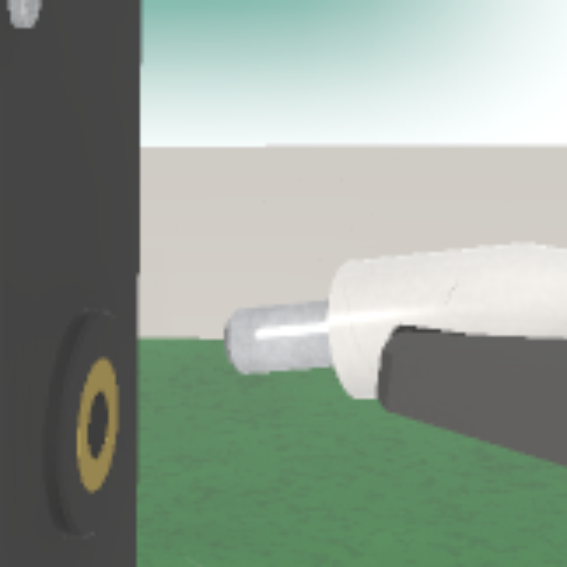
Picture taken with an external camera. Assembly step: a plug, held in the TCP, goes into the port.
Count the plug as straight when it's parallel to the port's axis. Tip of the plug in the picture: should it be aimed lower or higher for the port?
higher
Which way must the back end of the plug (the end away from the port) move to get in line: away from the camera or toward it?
Away from the camera
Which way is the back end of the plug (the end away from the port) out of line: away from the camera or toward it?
Toward it
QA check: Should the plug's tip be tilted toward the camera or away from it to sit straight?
The tip should be tilted 11° toward the camera.
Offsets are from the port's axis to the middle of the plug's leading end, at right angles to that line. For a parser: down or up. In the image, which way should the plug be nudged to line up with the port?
down
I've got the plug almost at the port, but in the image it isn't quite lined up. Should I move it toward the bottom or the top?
bottom
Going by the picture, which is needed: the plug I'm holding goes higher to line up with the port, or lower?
lower
